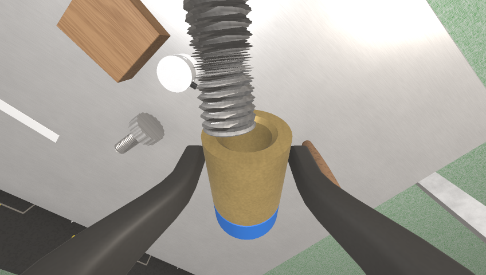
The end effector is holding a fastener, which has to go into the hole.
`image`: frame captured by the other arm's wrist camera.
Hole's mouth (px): [246, 131]

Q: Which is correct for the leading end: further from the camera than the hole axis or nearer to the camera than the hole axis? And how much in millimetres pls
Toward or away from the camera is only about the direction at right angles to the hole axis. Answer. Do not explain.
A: Nearer, 3 mm

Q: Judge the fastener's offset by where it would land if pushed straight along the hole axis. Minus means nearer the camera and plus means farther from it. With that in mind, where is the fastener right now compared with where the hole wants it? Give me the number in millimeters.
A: -3 mm
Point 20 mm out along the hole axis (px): [246, 81]
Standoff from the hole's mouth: 4 mm
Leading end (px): [229, 127]
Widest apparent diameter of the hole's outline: 53 px
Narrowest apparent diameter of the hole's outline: 31 px

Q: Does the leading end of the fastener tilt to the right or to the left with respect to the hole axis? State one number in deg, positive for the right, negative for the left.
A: 3

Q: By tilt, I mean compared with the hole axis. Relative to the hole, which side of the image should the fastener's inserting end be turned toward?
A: Left

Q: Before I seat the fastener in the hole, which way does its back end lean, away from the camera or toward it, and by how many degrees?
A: Away from the camera, by 16 degrees.

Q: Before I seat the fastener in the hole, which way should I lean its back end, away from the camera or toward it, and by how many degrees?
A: Toward the camera, by 16 degrees.
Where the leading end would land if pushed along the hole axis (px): [230, 135]
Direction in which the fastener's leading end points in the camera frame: [0.07, 0.92, 0.38]
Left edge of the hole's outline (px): [220, 132]
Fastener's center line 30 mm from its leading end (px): [220, 35]
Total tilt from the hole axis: 16°
